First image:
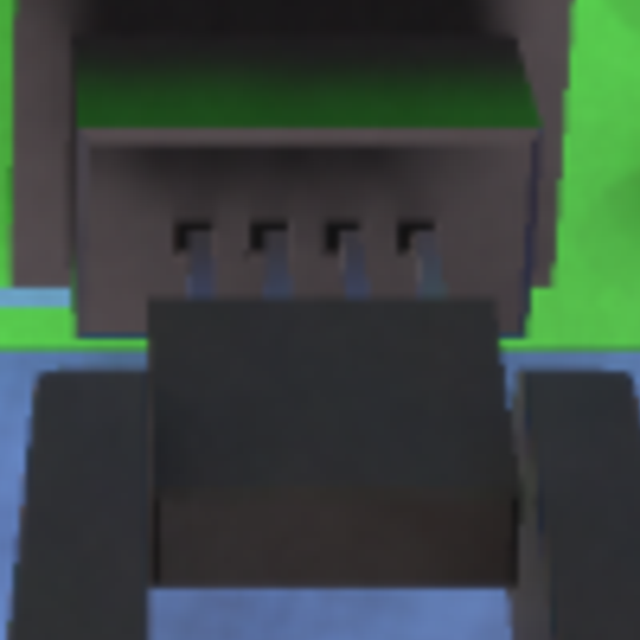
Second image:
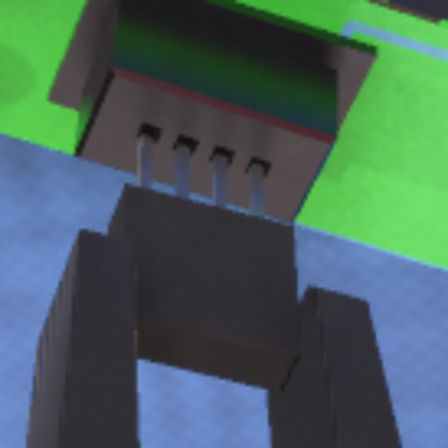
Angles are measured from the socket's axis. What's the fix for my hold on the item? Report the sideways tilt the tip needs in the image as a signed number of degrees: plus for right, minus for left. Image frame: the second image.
3.0°

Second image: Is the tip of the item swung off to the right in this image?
No.
